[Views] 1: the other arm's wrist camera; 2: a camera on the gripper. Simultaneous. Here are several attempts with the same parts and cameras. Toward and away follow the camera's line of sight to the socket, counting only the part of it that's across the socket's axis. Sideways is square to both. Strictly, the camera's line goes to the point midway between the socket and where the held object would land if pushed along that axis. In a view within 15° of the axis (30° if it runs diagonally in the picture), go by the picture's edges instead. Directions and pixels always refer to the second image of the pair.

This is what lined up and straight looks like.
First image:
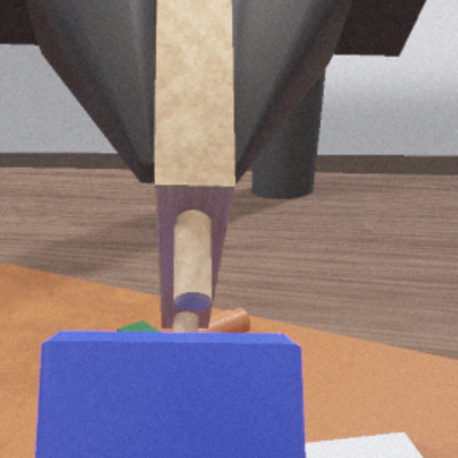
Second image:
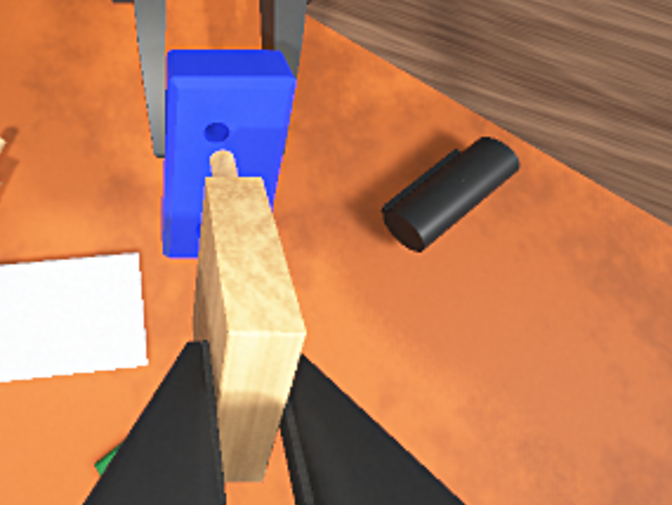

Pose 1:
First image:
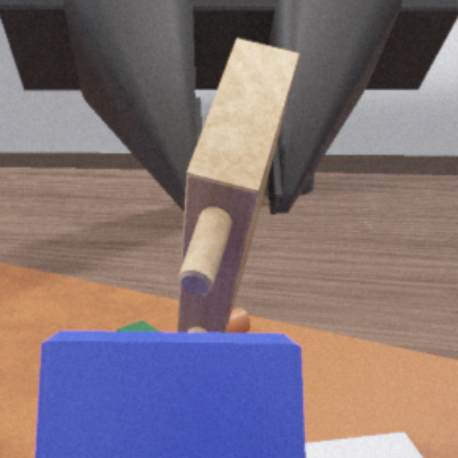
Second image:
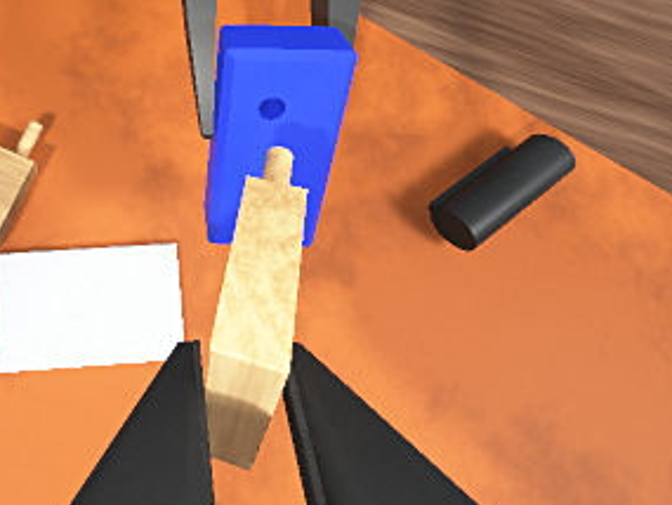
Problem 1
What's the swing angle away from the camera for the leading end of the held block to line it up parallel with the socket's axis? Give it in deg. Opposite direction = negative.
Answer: 4.7
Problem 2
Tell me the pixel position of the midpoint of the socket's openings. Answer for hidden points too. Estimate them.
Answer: (263, 164)
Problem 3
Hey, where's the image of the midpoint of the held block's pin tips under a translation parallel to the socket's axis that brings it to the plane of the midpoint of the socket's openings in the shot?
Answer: (261, 172)

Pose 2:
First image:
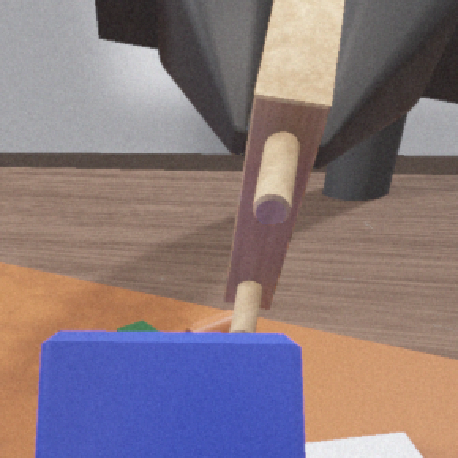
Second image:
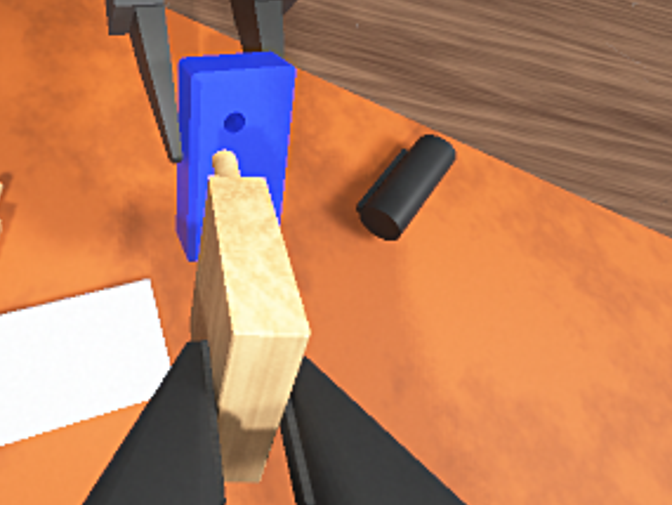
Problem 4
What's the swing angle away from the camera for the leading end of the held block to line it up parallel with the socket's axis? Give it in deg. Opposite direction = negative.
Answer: 3.5
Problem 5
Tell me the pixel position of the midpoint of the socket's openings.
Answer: (231, 175)
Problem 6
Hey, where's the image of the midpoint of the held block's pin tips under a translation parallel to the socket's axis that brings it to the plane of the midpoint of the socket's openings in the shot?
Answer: (193, 170)

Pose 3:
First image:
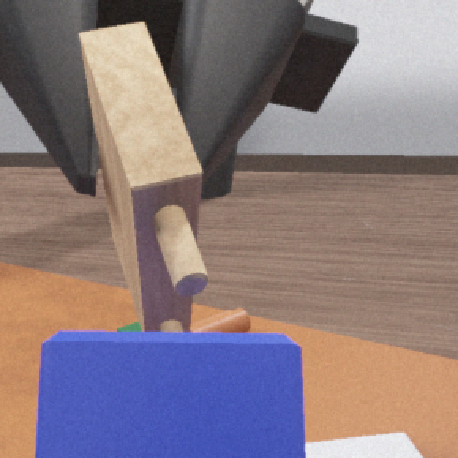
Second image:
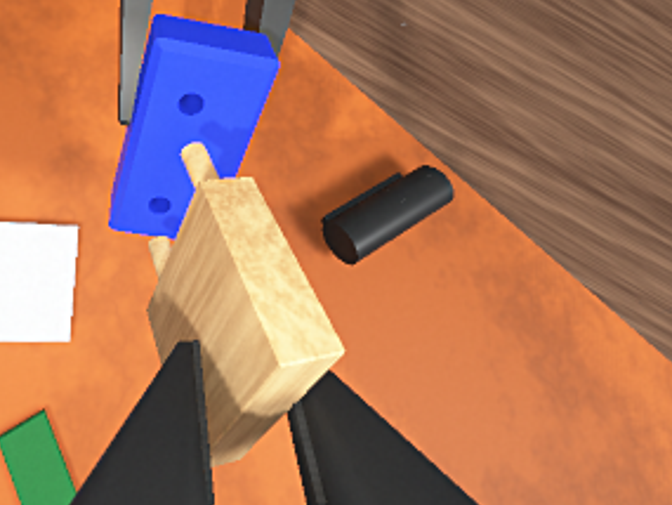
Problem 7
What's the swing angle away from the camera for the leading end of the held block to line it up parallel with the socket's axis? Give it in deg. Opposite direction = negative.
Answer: 11.3
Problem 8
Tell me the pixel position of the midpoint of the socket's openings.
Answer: (174, 158)
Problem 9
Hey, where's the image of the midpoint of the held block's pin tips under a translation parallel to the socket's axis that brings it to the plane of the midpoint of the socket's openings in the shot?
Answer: (171, 166)
